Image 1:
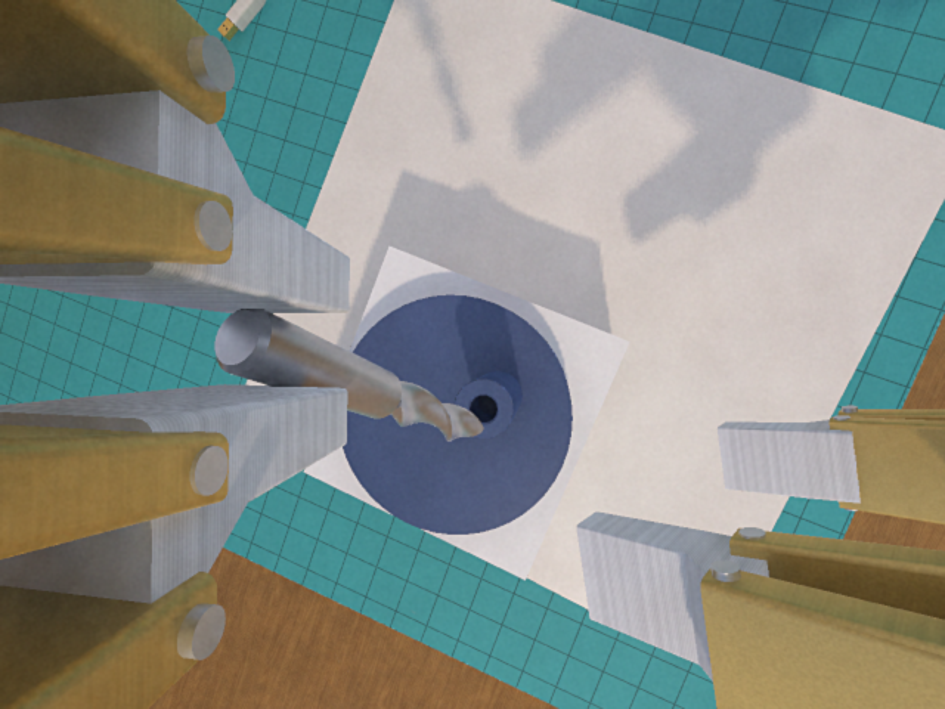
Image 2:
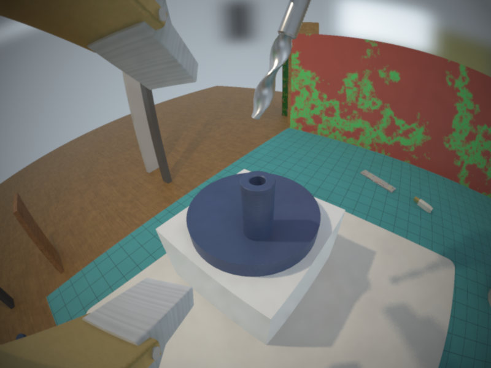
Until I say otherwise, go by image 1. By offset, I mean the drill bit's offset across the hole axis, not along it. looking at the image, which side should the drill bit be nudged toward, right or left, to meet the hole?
left
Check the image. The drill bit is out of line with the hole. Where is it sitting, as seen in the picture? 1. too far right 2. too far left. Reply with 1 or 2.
1
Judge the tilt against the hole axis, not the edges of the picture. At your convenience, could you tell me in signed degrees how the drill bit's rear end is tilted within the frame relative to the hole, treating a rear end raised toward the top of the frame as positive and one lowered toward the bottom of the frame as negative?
+18°
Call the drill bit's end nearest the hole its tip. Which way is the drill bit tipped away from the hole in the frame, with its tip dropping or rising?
dropping
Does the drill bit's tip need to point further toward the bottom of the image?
No
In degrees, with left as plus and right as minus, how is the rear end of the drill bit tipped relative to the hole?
+12°
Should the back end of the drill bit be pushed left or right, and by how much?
Right, 12°
